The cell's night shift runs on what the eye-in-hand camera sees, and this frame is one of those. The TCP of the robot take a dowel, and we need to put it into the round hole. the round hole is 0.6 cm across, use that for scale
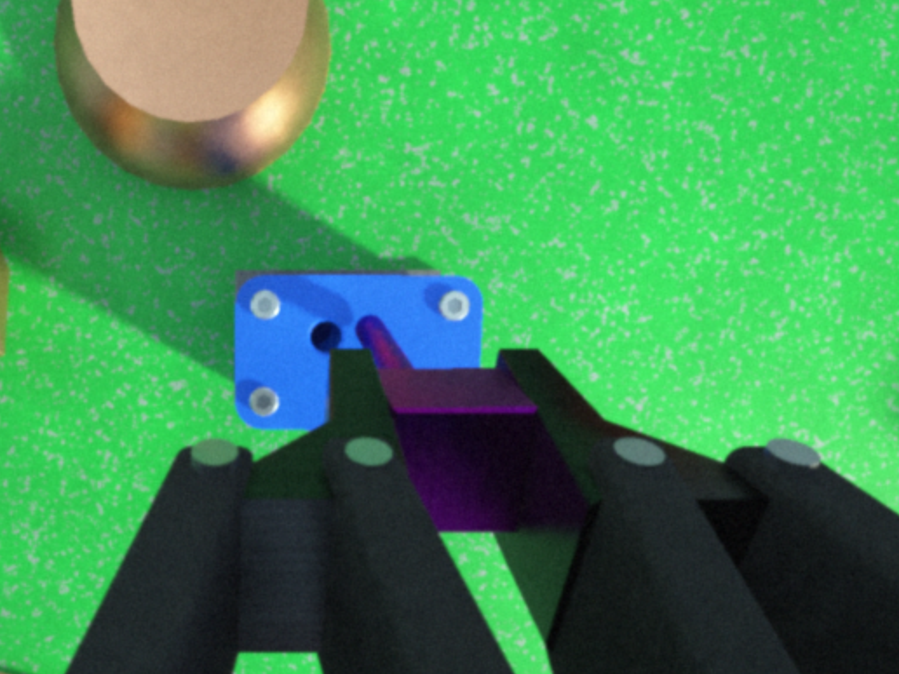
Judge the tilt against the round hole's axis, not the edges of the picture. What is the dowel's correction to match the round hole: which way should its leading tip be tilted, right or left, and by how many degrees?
Right, 3 degrees
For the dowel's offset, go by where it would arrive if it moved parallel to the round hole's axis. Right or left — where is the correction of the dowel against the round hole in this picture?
Left
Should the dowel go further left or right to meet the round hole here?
left
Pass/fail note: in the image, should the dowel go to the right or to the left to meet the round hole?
To the left
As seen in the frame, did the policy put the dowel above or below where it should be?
Above
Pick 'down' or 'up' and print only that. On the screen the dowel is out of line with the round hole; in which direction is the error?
up
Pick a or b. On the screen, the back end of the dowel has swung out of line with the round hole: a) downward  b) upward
a
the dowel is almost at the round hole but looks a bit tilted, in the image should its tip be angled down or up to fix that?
its tip should be angled down.
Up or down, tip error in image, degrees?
Up 13°
